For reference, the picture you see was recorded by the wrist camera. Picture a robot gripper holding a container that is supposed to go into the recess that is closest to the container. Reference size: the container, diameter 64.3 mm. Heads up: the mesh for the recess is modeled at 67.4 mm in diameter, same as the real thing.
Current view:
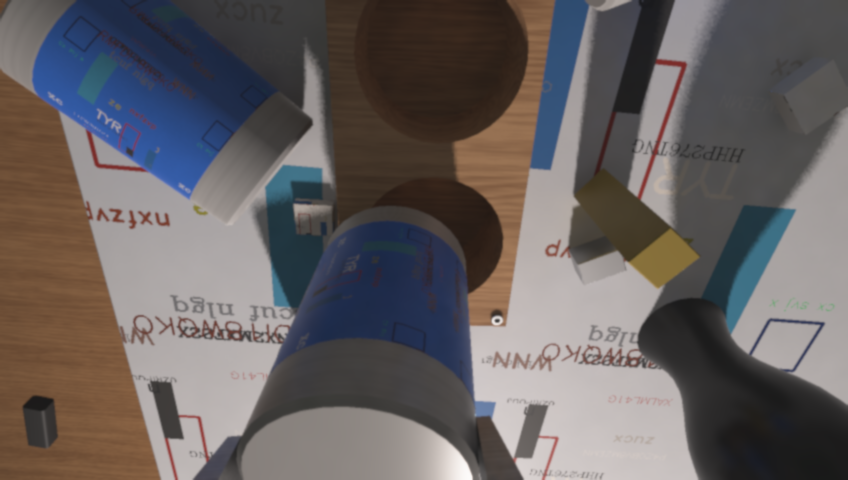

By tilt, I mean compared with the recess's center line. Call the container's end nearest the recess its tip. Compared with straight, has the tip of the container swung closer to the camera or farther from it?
closer
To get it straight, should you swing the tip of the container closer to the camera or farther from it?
farther
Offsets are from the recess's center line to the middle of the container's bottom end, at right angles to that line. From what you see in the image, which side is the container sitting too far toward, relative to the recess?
The left
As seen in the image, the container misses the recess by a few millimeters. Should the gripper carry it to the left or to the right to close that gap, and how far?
To the right, 16.8 mm
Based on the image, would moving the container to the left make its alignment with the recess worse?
Yes
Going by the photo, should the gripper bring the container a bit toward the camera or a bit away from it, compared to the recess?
A bit toward the camera, 6.3 mm.
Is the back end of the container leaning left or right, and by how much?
Left, 3°
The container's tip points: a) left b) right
b
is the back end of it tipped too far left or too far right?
left
